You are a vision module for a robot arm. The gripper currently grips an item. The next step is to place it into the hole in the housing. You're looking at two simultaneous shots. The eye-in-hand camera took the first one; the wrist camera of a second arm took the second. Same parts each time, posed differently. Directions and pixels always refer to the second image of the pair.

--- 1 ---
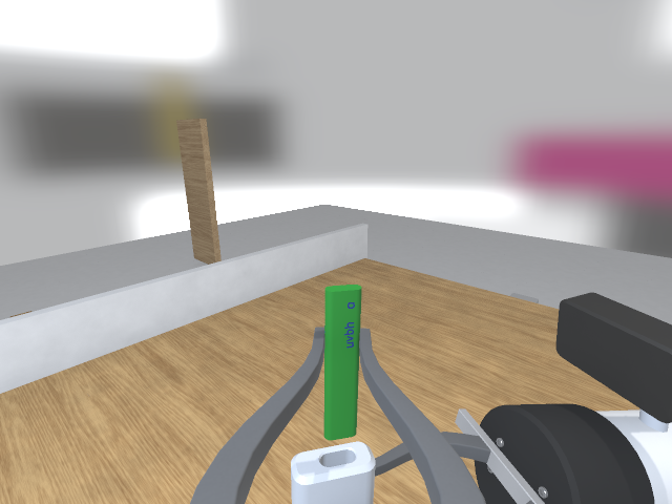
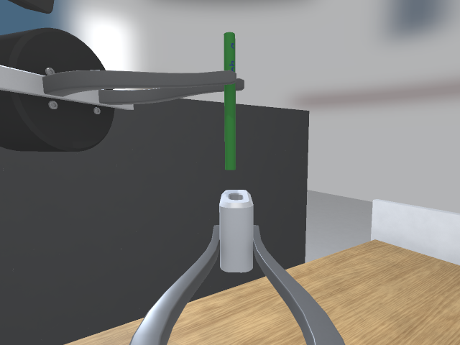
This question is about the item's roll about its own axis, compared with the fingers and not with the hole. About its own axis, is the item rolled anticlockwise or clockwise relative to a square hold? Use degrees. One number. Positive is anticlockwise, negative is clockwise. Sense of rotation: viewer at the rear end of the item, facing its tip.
15
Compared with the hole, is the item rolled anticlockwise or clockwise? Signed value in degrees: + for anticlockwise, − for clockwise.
-1
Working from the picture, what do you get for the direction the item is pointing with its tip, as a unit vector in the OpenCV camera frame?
[0.01, 0.99, 0.13]

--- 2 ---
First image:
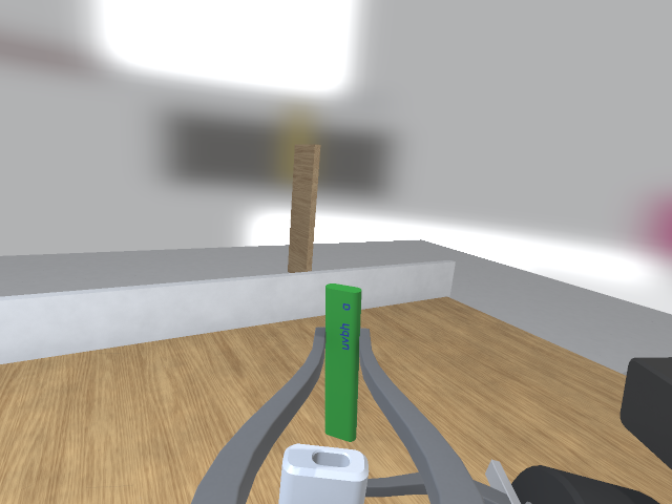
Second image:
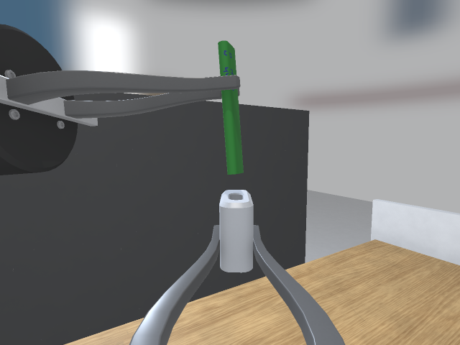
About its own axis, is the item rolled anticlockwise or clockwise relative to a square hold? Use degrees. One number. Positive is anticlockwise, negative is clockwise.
-21
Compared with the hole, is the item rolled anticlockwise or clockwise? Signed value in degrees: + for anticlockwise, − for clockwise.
-21
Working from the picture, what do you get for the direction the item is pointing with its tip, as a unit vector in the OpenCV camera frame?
[0.07, 1.00, 0.03]

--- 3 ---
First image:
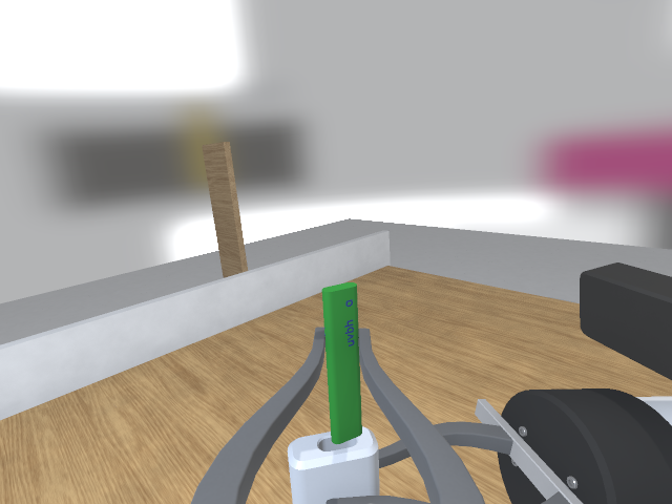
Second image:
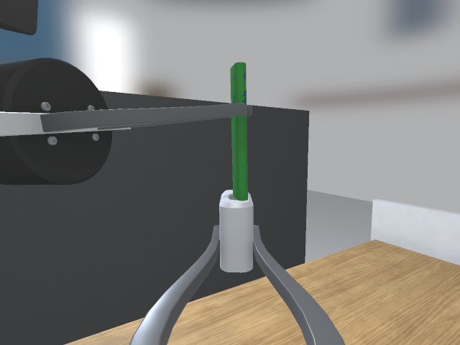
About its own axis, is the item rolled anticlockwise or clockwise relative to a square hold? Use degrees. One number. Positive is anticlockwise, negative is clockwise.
28
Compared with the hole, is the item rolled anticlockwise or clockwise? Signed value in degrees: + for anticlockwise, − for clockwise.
15
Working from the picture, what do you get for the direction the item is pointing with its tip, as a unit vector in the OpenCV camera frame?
[0.02, 0.99, 0.13]

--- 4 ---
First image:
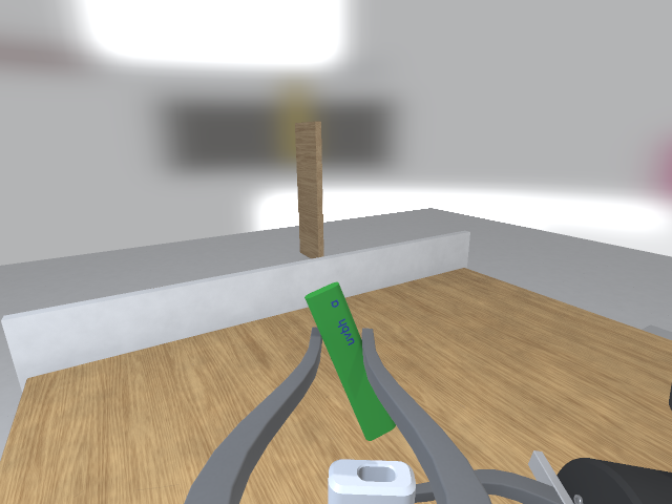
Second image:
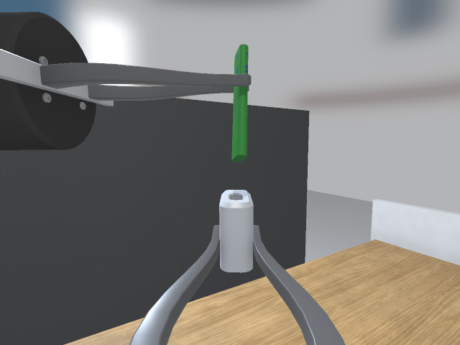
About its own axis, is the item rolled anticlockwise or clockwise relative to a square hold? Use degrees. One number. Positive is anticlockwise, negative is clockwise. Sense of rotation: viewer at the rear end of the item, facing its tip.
16
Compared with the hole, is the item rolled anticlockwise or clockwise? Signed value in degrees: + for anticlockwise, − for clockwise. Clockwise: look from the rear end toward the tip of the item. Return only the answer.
16
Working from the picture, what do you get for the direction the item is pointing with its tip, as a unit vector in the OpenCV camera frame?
[-0.03, 0.97, -0.25]

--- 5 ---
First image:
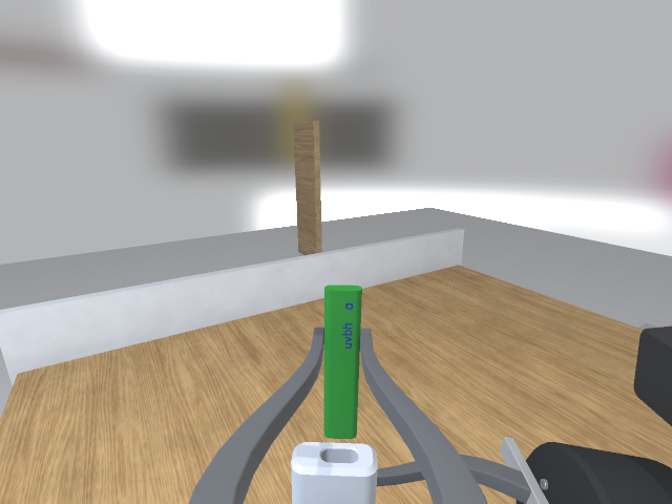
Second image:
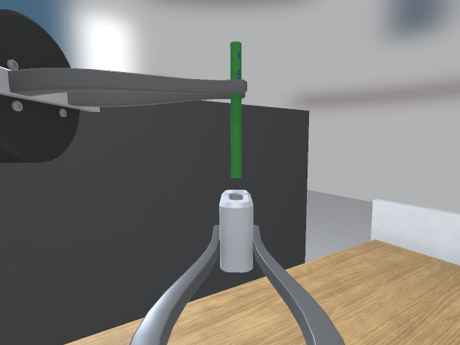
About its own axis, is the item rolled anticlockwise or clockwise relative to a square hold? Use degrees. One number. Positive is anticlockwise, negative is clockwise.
0
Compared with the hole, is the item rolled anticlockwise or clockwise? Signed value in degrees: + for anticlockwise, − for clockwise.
0
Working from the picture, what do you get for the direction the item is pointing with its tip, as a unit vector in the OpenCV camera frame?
[0.01, 0.99, 0.13]
